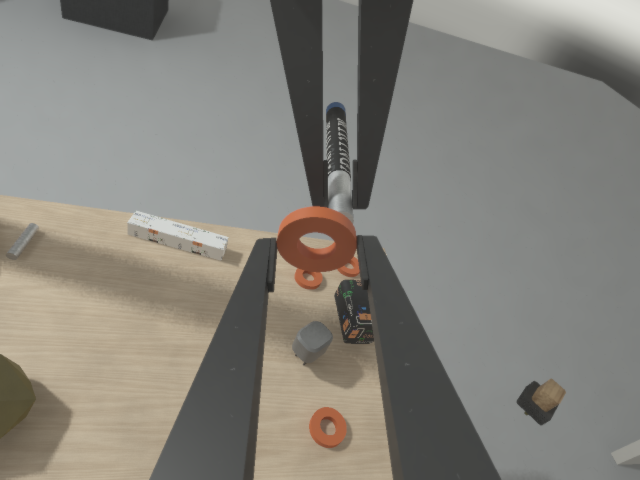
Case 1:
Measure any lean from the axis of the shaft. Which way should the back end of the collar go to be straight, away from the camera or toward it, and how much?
Toward the camera, 2 degrees.
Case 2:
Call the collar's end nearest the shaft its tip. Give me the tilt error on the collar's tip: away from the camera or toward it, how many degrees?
Toward the camera, 2°
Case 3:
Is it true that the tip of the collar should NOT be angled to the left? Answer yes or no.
no
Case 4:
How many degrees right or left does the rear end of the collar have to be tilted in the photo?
3° right.
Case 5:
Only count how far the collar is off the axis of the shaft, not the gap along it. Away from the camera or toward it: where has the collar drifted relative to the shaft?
Toward it
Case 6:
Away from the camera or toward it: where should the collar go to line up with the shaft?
Away from it
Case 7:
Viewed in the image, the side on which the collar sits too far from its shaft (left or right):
Left
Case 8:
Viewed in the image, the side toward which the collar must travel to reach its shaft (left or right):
Right
